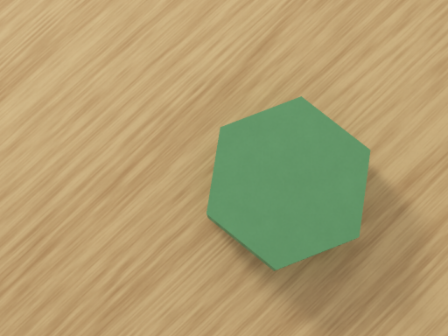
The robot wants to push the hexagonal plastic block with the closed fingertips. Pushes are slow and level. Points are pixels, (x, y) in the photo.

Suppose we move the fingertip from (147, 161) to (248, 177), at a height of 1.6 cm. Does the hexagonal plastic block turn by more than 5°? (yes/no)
no
